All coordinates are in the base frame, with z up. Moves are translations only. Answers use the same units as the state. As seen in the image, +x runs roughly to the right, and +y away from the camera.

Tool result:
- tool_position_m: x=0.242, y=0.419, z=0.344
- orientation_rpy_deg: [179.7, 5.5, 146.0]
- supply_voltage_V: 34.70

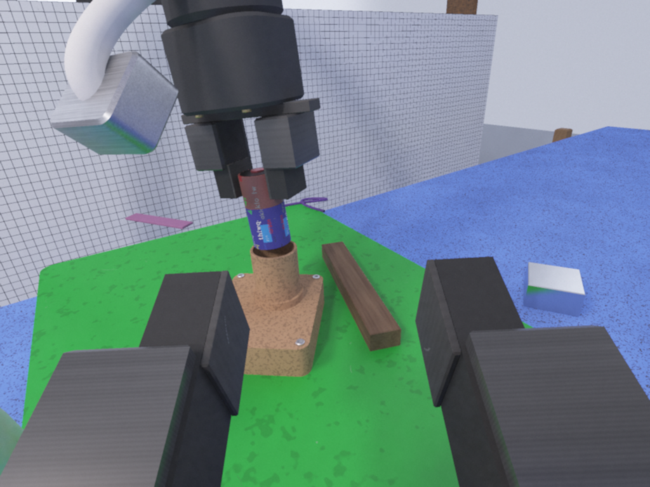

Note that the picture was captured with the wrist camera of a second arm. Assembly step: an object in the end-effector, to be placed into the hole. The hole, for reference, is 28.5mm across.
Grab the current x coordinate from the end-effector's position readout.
0.242
